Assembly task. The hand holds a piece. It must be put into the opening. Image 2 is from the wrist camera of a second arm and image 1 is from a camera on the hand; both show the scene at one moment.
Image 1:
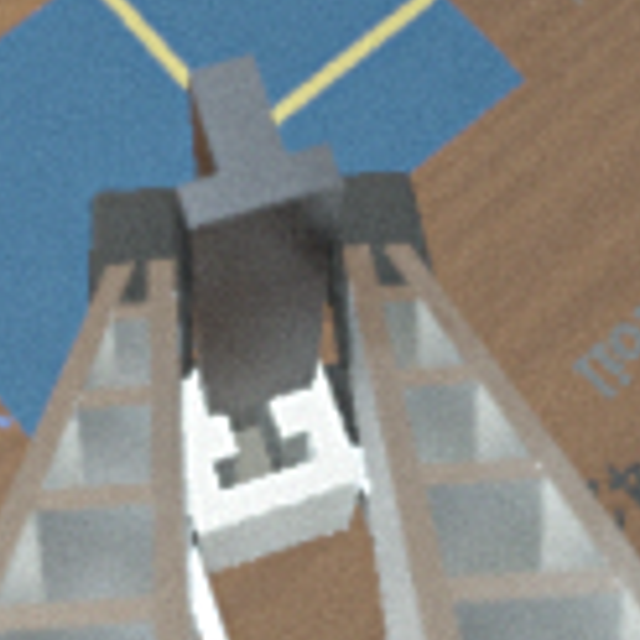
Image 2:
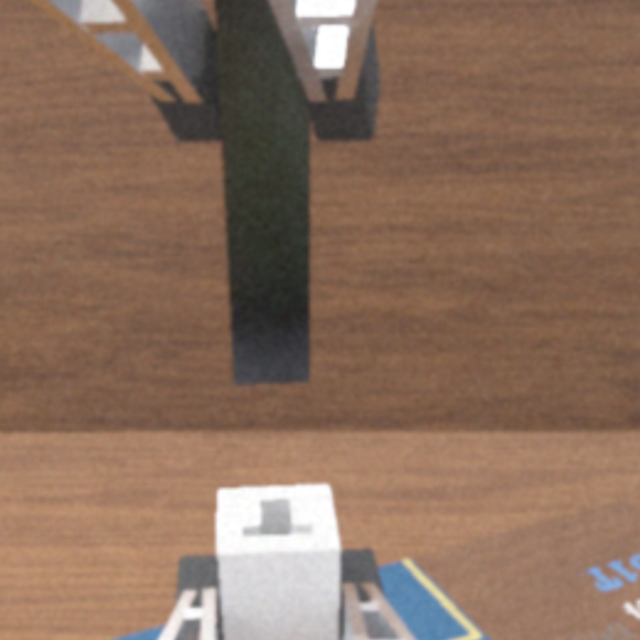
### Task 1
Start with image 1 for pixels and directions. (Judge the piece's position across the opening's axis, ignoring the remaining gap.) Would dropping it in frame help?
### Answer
Yes
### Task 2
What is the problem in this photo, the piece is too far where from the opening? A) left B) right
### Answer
A
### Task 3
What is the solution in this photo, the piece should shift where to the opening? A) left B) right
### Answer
B
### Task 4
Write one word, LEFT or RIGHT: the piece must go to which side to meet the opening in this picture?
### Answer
RIGHT
